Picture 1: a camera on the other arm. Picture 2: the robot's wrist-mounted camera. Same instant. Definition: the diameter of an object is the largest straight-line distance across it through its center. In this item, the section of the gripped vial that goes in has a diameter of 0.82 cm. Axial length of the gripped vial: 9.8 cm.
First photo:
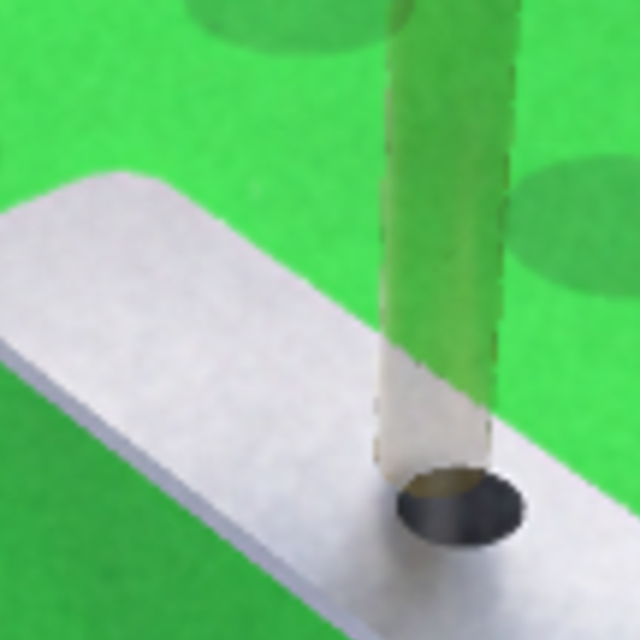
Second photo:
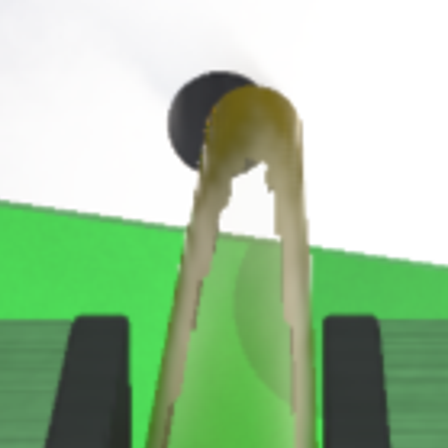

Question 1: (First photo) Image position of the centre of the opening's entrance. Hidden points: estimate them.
[460, 506]

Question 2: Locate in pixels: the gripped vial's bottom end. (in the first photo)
[431, 465]

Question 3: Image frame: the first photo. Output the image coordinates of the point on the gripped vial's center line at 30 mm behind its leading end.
[450, 94]

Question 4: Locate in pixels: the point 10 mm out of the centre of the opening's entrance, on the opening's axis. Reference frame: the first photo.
[467, 392]

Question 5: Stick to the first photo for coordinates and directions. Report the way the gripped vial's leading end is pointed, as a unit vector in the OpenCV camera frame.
[-0.02, 0.70, 0.72]

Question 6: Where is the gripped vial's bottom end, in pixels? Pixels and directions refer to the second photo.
[255, 131]

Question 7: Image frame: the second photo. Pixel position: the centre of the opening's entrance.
[221, 124]

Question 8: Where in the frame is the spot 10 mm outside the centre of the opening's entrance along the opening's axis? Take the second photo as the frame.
[216, 154]

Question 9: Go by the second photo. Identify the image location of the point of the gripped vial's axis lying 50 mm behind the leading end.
[239, 350]

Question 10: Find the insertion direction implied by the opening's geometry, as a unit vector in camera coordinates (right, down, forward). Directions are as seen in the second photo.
[0.00, -0.03, 1.00]

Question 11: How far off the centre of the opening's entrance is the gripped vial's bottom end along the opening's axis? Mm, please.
2.1 mm

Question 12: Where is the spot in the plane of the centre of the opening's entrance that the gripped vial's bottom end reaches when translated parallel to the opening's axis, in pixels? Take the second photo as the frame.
[255, 125]

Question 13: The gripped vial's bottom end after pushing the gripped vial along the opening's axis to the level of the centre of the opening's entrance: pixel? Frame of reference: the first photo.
[430, 488]

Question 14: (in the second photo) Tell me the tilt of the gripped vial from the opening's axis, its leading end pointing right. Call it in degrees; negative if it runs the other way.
0

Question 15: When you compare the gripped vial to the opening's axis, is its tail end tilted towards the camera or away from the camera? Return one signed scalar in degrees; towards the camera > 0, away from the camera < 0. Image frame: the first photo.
0

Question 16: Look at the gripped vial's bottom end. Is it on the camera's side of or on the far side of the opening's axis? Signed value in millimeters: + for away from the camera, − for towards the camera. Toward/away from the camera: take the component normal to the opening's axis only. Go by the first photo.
1.9
